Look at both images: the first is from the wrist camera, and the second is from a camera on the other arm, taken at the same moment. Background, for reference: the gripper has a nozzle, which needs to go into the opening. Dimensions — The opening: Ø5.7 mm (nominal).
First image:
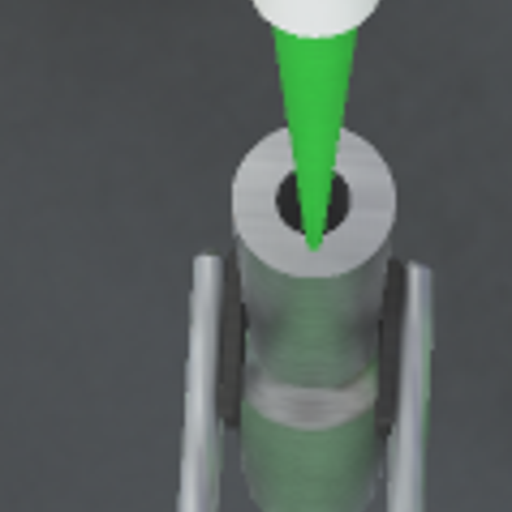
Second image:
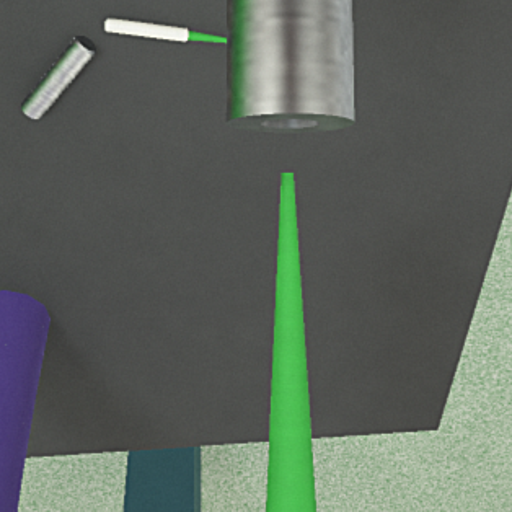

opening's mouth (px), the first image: (313,199)
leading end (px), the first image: (314,244)
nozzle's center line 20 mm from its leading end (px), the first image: (314,120)
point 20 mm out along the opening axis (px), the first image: (314,102)
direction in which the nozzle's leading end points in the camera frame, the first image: [-0.03, 0.32, 0.95]
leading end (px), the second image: (287,172)
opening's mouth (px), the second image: (290,123)
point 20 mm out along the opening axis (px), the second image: (291,338)
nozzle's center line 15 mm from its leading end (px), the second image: (289,345)
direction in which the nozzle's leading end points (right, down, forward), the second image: [-0.01, -1.00, 0.04]
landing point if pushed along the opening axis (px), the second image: (287,115)
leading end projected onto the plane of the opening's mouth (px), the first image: (313,264)
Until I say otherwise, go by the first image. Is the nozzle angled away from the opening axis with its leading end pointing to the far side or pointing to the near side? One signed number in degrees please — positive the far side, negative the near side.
-5
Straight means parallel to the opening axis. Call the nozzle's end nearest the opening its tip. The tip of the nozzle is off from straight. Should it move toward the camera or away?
away
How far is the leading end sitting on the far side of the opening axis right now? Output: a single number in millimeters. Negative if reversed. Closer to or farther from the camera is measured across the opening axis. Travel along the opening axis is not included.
-5.1
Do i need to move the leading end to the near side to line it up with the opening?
no
